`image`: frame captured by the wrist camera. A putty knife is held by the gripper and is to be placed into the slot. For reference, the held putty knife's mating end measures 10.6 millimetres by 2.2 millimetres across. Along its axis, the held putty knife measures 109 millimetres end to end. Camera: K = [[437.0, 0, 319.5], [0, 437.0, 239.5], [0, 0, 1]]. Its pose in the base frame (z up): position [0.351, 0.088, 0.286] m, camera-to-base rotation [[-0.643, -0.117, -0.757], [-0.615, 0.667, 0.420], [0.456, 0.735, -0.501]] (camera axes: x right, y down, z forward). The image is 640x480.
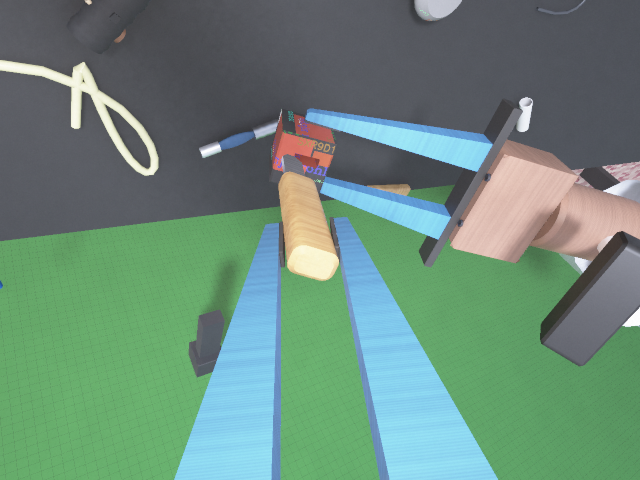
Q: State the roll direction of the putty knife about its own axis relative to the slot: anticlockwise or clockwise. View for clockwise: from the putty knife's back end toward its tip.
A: Clockwise
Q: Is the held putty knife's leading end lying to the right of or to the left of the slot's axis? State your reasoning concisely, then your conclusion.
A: Tip at (290, 156), slot at (306, 160)
Gap along the axis ≈ 0.2 mm
Pushed straight in, it lands at (290, 155)
Its miss has a component of 15.0 px to the left
Scale that way ≈ 1.86 px/mm
Offset = 15.0 / 1.86 = 8.1 mm
Answer: Left
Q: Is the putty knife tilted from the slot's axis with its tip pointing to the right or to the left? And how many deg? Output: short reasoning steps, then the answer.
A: Tip at (290, 156)
50 mm back along its center line: (298, 193)
If it were straight, that would be at (295, 205)
The difference has a component of 4.9 px to the right
At about 2.28 px/mm, that's 4.9 / 2.28 = 2.1 mm
Its back end leans asin(2.1 / 50) = 2° that way, so its tip points to the left
Answer: 2 deg left
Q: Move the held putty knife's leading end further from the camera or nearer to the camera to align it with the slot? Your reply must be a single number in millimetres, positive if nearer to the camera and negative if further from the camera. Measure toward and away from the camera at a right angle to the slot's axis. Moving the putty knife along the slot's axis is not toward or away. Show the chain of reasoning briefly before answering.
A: Tip at (290, 156), slot at (306, 160)
Gap along the axis ≈ 0.2 mm
Pushed straight in, it lands at (290, 155)
Its miss has a component of 6.9 px nearer to the camera
Scale that way ≈ 1.71 px/mm
Offset = 6.9 / 1.71 = 4.0 mm
Answer: -4.0
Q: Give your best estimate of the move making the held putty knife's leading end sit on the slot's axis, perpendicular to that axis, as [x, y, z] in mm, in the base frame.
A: [-7.6, -2.5, 4.1]
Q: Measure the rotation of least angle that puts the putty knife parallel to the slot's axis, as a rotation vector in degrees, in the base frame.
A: [-6, -3, 3]
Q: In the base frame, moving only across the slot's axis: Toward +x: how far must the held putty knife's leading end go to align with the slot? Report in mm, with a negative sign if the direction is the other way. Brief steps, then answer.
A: Move to the right ≈ 8.0 mm, along [-0.64, -0.68, 0.35]
Move further from the camera ≈ 4.0 mm, along [-0.60, 0.73, 0.32]
x: 8.0 × -0.64 + 4.0 × -0.6 = -7.5 mm
Answer: -7.5
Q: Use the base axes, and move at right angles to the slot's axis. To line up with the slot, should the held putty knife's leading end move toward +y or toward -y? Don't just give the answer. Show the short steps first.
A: Move to the right ≈ 8.0 mm, along [-0.64, -0.68, 0.35]
Move further from the camera ≈ 4.0 mm, along [-0.60, 0.73, 0.32]
y: 8.0 × -0.68 + 4.0 × 0.73 = -2.5 mm
Answer: -y
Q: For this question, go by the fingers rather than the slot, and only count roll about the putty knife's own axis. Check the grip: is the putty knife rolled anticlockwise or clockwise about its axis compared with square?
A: Clockwise
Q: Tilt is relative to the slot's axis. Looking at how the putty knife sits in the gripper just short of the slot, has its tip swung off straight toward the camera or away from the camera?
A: Its tip has swung 6° away from the camera.
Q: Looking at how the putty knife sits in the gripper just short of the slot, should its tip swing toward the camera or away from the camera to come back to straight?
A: Its tip should swing 6° toward the camera.
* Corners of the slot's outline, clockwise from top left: (295, 153), (320, 159), (316, 168), (292, 162)
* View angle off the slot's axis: 26 deg
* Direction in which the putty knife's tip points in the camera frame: [-0.13, -0.49, 0.86]
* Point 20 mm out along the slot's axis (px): (308, 178)
